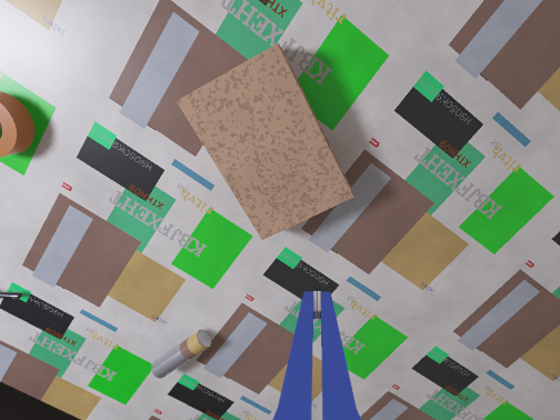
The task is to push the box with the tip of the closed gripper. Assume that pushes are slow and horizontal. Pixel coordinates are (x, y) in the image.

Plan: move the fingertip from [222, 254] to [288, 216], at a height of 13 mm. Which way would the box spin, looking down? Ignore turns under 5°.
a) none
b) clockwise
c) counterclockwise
c
